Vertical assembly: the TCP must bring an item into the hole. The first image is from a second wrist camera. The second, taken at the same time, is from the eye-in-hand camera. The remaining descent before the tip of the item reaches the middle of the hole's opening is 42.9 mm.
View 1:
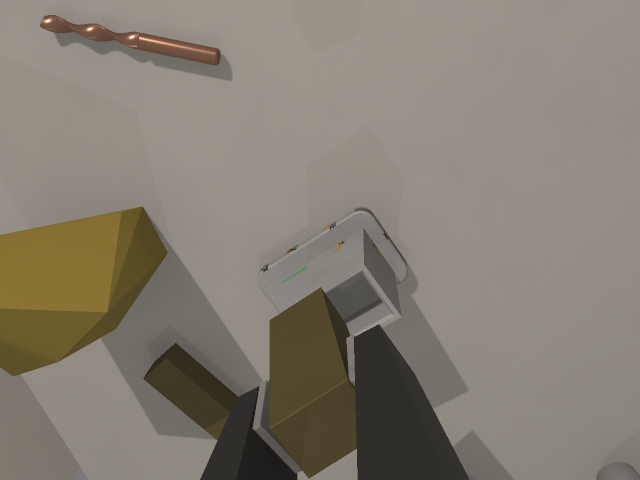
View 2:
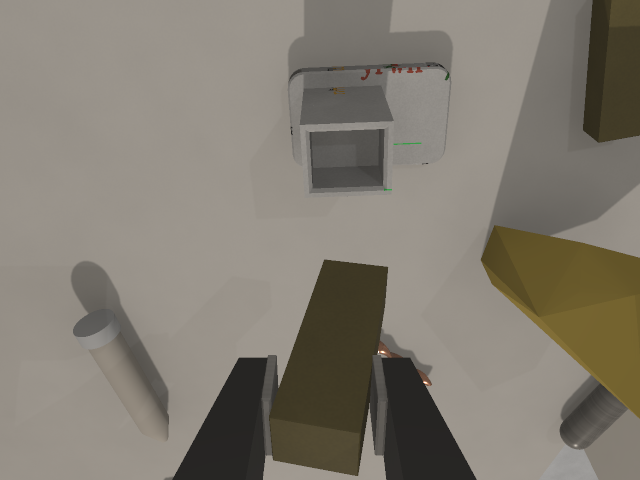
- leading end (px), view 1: [308, 321]
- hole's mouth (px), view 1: [349, 310]
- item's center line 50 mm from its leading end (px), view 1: [323, 404]
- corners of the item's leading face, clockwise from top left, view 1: [269, 319], [320, 286], [346, 323], [296, 355]
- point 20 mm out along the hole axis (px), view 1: [349, 335]
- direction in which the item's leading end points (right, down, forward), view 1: [-0.10, -0.23, 0.97]
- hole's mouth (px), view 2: [347, 161]
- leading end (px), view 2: [355, 282]
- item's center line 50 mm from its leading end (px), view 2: [323, 410]
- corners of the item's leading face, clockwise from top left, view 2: [324, 258], [388, 266], [385, 305], [324, 297]
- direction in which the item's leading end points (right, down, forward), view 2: [0.20, -0.53, 0.82]
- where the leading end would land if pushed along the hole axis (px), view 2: [349, 215]
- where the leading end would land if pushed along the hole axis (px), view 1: [318, 268]
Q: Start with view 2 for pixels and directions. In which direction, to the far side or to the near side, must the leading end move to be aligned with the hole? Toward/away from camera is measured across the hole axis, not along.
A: near side
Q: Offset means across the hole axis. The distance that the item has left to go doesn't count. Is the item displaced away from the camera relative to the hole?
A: Yes
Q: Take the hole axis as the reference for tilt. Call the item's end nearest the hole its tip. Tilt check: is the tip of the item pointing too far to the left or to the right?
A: right
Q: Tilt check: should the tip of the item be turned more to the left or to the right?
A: left
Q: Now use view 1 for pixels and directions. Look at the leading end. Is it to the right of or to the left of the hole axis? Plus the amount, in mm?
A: left, 14.8 mm
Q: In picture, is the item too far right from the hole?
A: No
